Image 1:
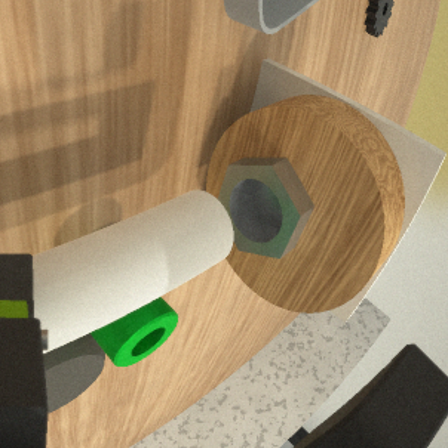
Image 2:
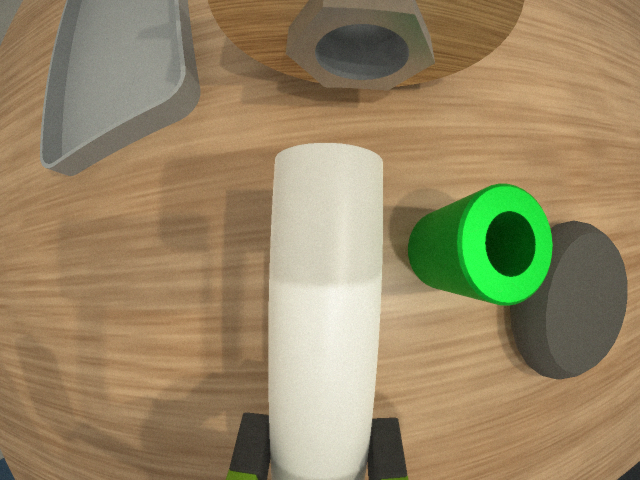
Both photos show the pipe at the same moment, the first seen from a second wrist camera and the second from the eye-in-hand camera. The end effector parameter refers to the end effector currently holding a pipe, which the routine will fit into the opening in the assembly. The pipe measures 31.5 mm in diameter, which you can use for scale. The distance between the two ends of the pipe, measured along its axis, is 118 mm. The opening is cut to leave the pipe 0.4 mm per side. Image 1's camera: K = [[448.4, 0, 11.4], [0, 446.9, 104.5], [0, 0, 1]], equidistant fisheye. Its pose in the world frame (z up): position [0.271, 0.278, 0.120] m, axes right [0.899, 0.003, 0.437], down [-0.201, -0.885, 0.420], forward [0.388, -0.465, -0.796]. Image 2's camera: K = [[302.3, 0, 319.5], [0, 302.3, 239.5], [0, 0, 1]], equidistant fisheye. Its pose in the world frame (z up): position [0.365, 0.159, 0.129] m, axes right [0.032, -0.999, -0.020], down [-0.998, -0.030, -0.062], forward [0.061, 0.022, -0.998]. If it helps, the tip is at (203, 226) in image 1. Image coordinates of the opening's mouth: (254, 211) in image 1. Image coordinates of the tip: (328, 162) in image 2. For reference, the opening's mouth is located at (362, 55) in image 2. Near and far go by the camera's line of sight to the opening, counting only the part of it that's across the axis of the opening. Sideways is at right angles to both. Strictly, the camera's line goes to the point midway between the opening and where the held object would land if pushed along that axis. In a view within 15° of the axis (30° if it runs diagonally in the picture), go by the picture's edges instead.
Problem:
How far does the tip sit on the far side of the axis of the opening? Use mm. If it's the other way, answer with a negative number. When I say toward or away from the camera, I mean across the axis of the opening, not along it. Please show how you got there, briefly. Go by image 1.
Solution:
Image 1: tip at (203, 226), opening at (254, 211)
Image 2: tip at (328, 162), opening at (362, 55)
Let g be the gap along the axis, d the offset away from image 1's camera, and s the offset downward in image 1
s ≈ -5.4 mm
In image 1 it looks 20.9 mm out along the axis: 0.68 g + 0.74 d + 0.01 s = 20.9
In image 2 it looks -10.4 mm across the axis (right is positive): 0.78 d + 0.62 s = -10.4
Solving: g = 40.7 mm, d = -9.0 mm
Answer: -9.0

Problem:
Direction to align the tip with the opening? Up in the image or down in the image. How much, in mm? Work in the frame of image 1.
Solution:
Down, 5.4 mm
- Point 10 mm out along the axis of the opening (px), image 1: (242, 219)
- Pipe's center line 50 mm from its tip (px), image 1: (104, 276)
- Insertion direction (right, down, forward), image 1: [0.90, -0.20, 0.39]
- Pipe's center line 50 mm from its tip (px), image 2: (323, 334)
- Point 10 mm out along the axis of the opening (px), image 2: (362, 77)
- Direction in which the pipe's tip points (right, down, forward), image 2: [0.03, -1.00, 0.06]
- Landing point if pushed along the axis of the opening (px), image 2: (331, 53)
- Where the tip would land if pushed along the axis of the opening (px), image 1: (261, 194)

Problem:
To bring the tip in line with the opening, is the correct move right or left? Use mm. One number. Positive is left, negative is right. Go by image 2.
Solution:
-10.4

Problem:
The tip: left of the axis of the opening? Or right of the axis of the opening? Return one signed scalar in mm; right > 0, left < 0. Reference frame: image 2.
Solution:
-10.4

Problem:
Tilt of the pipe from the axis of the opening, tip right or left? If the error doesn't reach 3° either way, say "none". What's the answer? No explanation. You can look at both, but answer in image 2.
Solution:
none
